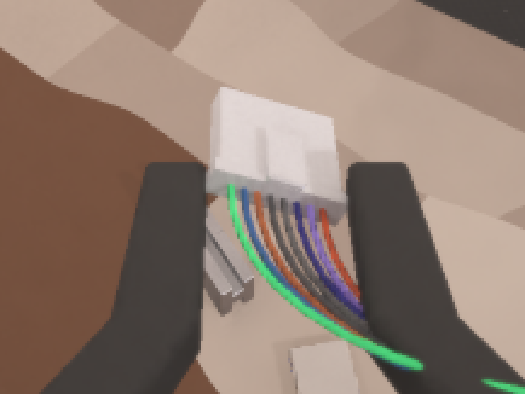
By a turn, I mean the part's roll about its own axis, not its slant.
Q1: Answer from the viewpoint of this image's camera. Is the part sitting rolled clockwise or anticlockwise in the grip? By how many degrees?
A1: Clockwise, 22°

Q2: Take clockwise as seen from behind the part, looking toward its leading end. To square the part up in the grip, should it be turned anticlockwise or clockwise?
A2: Anticlockwise

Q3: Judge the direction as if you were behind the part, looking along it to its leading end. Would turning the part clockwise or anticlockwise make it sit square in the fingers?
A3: Anticlockwise

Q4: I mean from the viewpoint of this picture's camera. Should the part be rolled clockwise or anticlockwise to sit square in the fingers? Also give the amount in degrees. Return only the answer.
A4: Anticlockwise, 22°
